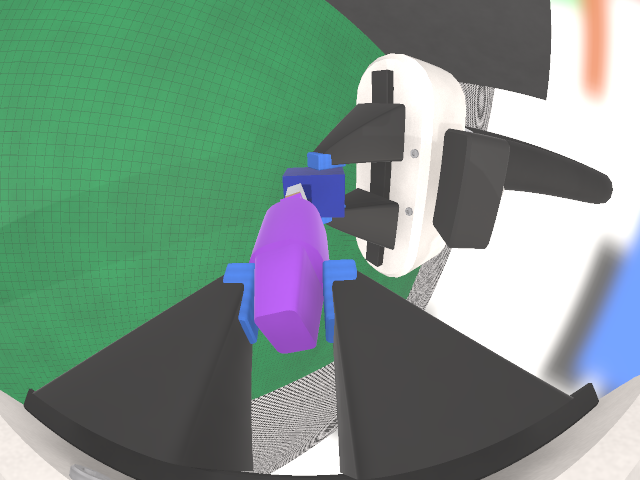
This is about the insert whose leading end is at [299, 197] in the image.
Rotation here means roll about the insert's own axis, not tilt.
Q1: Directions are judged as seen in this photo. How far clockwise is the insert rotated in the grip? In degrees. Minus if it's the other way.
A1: -17

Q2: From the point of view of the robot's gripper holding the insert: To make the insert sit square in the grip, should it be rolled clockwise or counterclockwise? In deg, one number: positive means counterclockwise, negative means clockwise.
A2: -17

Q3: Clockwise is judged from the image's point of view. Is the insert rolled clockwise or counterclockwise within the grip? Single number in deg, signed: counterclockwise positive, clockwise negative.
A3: 17
